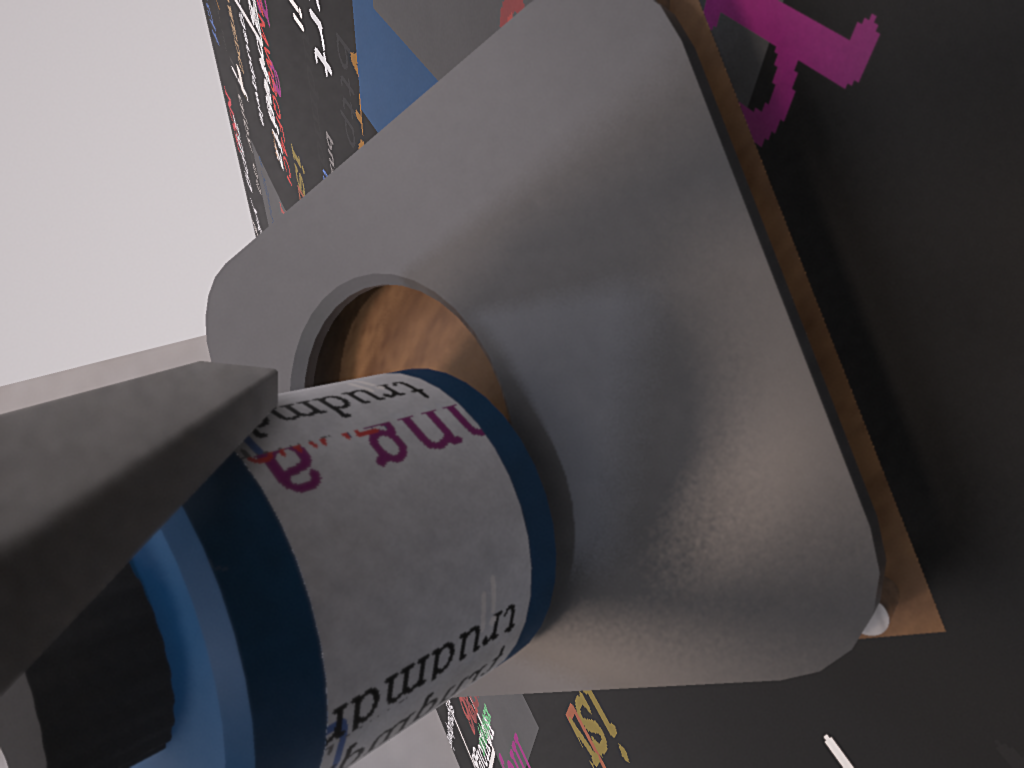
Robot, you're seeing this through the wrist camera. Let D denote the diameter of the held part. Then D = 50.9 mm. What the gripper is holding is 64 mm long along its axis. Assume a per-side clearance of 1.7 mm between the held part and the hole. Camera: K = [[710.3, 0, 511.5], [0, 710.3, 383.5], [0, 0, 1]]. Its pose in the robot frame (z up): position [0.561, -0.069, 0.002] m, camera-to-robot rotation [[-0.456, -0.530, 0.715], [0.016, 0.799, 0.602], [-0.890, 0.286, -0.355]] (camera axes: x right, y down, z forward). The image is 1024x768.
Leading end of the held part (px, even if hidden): (445, 513)
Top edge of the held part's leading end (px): (403, 384)
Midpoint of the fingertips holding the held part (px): (242, 572)
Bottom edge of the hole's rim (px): (434, 575)
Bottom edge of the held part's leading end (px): (489, 646)
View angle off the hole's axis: 49°
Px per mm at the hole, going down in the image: 5.4
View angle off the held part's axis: 51°
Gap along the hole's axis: 2.0 mm
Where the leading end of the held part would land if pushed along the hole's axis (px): (453, 510)
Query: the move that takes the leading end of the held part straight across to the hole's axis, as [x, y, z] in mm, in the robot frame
[17.7, -6.0, 5.0]
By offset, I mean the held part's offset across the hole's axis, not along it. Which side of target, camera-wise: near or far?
Near.
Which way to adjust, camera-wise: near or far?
Far.
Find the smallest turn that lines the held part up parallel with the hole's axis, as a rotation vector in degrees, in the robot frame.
[3, -3, 0]
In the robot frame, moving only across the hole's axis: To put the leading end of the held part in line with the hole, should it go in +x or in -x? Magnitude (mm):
+x, 17.7 mm
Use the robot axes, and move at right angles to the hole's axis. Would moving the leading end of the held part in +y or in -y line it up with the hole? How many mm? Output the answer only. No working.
-y, 6.0 mm
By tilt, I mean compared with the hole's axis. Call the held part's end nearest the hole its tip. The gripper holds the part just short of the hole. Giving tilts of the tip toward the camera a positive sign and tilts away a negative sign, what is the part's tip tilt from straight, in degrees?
+4°
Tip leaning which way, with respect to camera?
Toward the camera.
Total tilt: 4°
